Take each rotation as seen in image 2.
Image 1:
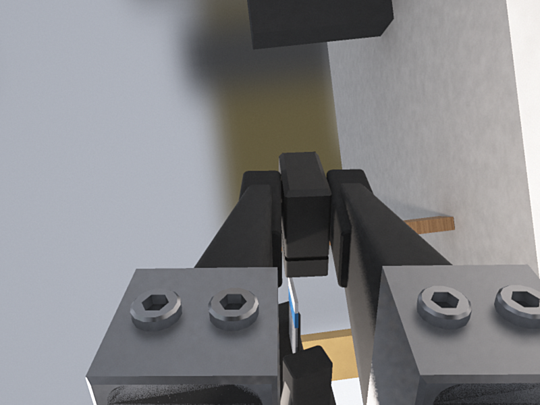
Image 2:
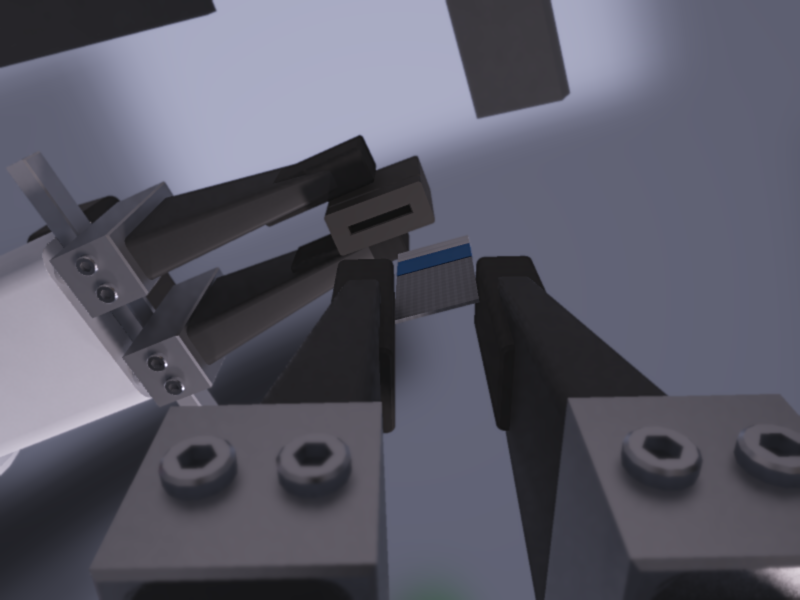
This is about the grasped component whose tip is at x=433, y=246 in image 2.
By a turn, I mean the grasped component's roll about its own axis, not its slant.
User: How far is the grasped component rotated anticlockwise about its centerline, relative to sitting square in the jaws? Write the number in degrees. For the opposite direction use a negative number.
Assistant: 16

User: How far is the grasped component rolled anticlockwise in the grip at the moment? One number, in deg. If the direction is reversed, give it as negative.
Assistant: 16
